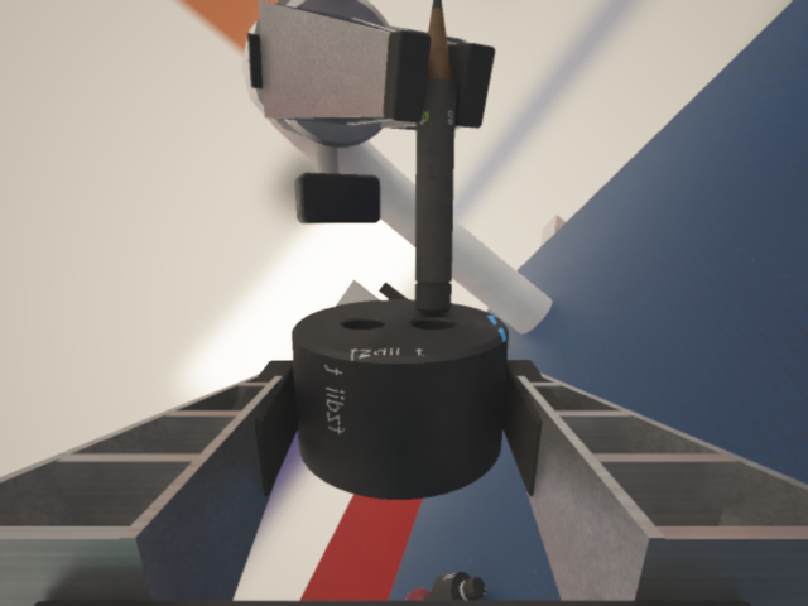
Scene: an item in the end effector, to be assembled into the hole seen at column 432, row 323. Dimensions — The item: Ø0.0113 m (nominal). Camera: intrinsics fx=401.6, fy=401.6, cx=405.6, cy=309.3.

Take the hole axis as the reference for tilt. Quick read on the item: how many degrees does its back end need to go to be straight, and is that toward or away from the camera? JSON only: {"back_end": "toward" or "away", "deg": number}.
{"back_end": "toward", "deg": 6.8}
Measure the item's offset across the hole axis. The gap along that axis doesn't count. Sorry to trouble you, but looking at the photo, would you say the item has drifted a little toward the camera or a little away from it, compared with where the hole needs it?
away
